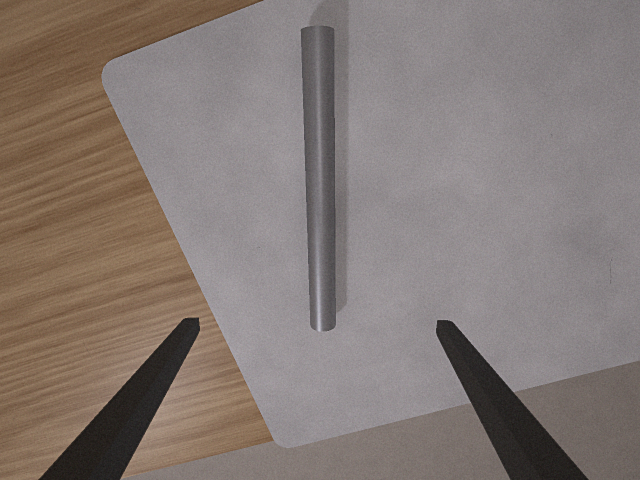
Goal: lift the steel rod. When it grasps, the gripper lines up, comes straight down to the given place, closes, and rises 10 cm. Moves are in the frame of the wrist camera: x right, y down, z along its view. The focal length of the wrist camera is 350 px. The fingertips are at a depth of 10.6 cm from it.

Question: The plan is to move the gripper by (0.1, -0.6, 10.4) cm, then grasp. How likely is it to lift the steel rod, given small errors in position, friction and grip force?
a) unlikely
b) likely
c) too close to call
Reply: c
